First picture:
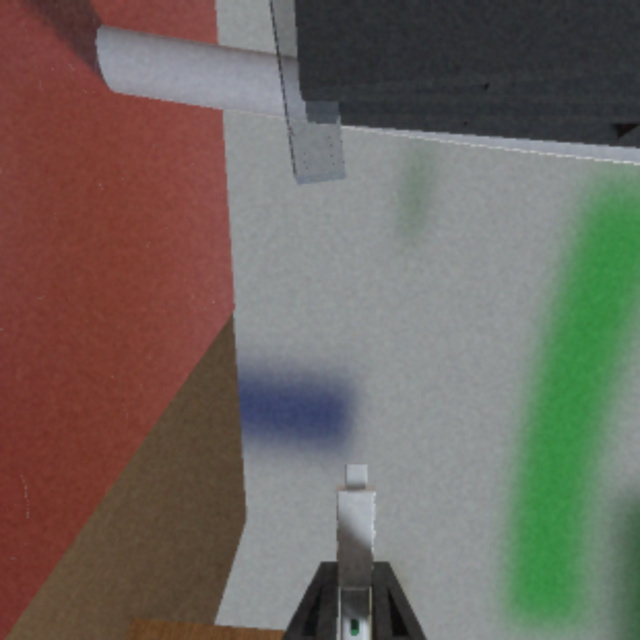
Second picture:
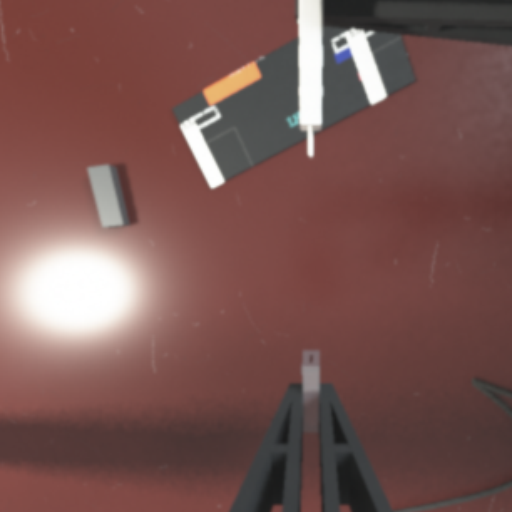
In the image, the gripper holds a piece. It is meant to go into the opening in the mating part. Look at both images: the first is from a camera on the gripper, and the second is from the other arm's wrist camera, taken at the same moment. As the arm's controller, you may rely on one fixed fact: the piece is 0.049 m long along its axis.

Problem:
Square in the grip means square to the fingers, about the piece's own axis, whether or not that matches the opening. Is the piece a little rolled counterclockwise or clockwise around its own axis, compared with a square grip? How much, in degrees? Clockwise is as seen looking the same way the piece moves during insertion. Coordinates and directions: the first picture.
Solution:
0.0°
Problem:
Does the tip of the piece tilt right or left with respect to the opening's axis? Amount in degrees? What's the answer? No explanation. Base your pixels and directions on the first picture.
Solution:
Right, 7.2°
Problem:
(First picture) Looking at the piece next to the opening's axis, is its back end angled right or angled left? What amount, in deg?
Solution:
Left, 7.2°
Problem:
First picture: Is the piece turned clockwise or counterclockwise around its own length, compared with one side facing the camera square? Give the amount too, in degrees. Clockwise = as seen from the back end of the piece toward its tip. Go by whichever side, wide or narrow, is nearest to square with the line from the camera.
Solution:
Can't tell exactly from this view: probably between 27.0° clockwise and 21.0° counterclockwise. A closer look or another angle would help.
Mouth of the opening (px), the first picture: [320, 177]
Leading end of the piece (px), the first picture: [356, 464]
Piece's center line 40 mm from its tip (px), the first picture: [354, 621]
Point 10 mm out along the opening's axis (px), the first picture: [329, 247]
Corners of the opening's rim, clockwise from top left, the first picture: [307, 178], [333, 175], [334, 177], [307, 180]
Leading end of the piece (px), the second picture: [310, 156]
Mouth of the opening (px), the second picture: [311, 358]
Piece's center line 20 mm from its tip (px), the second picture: [310, 38]
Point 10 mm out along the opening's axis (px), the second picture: [311, 326]
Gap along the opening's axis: 49.5 mm
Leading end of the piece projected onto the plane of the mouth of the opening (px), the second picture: [310, 358]
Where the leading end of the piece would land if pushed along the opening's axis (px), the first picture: [320, 178]
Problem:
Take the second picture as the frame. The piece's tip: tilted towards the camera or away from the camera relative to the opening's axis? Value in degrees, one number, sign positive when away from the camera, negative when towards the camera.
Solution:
-7.2
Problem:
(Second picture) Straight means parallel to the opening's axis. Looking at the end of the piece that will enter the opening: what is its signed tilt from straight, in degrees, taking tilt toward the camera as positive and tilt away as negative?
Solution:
7.2°
